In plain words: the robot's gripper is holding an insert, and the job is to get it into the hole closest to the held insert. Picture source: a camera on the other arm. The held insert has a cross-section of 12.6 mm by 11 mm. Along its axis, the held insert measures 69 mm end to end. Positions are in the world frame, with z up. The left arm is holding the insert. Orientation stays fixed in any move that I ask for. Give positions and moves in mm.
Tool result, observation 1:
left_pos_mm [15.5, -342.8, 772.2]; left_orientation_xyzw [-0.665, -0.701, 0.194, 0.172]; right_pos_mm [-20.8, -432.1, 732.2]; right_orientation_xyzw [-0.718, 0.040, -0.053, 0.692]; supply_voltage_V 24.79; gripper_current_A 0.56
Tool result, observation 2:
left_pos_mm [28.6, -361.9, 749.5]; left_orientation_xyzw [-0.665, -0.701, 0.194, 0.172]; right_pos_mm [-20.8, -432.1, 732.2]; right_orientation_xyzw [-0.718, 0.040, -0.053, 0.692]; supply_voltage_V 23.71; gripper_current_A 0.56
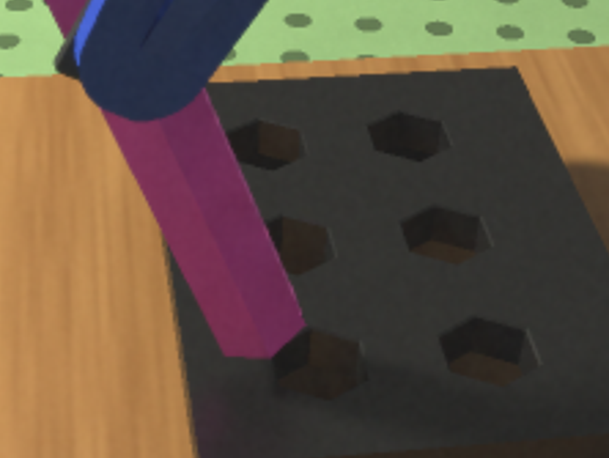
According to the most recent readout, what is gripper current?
0.56 A
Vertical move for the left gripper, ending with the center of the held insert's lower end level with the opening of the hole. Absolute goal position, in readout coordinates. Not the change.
[28.6, -361.9, 743.1]
